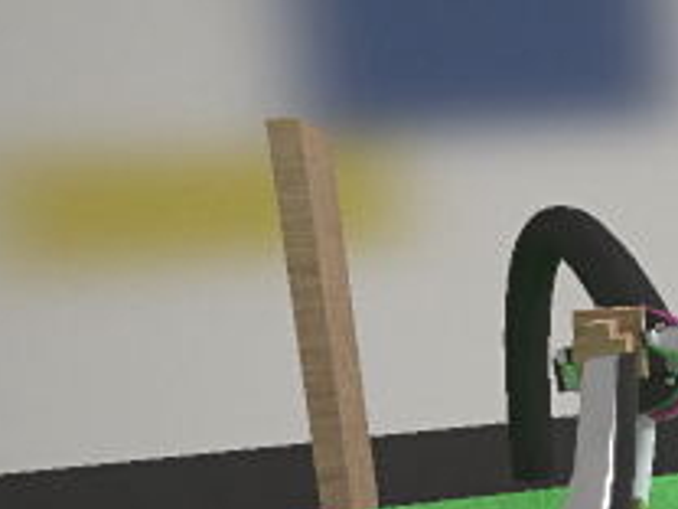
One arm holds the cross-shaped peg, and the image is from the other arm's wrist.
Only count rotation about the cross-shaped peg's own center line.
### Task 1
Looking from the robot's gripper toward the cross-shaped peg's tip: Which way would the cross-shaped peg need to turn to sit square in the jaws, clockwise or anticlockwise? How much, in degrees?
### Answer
8.4° clockwise
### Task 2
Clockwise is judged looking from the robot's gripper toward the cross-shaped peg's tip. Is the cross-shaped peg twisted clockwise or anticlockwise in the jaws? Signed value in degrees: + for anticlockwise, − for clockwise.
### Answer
8.4
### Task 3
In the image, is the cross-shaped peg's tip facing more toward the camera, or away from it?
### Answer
toward
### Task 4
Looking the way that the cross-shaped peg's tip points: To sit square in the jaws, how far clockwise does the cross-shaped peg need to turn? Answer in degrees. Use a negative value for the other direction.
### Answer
8.4
